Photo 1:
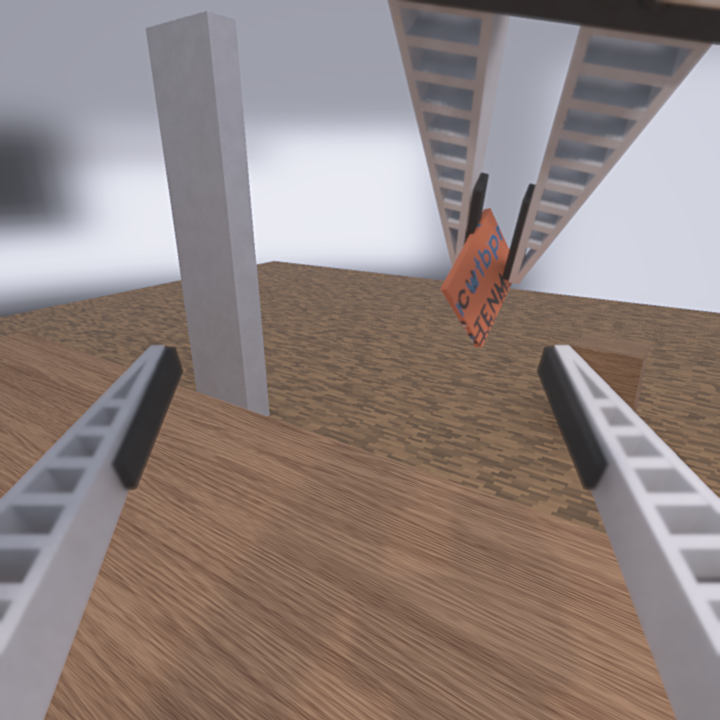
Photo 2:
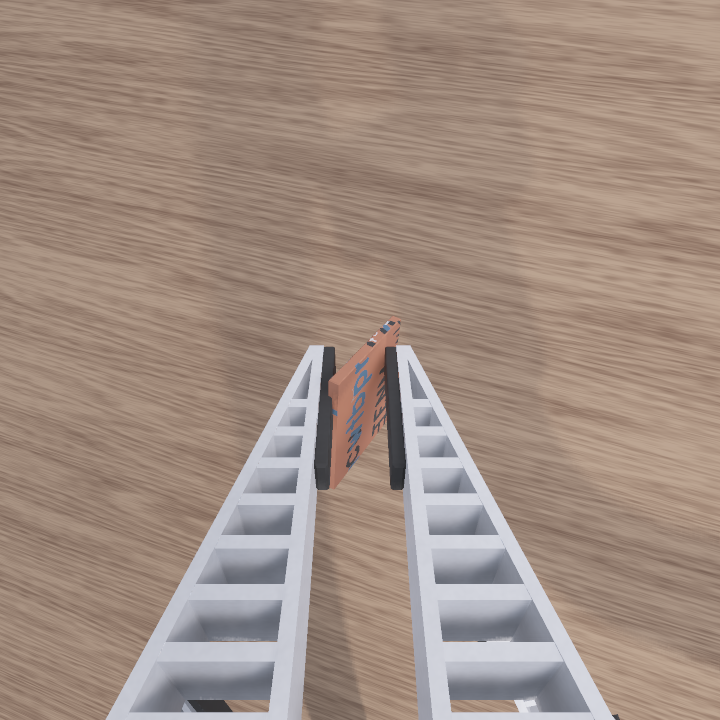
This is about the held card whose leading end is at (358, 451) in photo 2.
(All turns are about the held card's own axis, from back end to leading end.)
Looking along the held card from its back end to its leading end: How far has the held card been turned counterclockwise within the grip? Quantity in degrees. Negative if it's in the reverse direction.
-31
